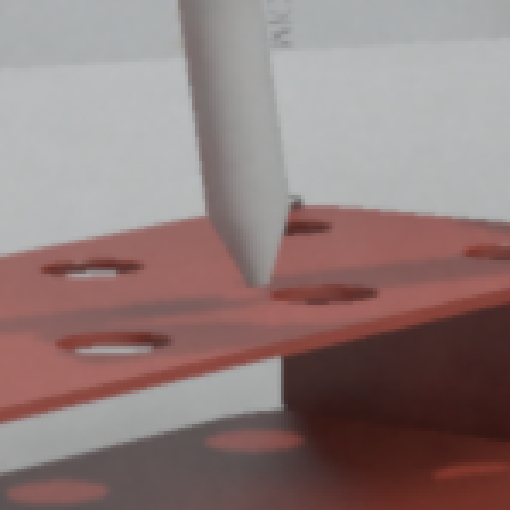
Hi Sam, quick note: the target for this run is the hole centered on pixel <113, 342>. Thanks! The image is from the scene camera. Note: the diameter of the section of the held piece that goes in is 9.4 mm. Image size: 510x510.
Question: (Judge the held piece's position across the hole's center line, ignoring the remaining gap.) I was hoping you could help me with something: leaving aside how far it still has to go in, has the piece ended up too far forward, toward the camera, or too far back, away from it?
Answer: back

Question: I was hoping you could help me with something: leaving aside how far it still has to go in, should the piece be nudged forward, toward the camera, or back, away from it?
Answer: forward

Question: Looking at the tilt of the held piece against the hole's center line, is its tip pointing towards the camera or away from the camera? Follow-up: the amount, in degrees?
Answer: Towards, 4°

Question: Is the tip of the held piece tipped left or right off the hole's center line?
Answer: Right

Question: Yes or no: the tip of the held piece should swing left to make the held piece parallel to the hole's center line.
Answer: Yes
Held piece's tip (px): [258, 285]
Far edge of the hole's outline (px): [114, 332]
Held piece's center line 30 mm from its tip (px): [222, 18]
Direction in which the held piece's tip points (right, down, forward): [0.14, 0.99, 0.04]
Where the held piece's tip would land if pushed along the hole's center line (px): [259, 327]
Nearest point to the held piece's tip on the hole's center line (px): [112, 299]
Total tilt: 7°
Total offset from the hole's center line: 17.6 mm
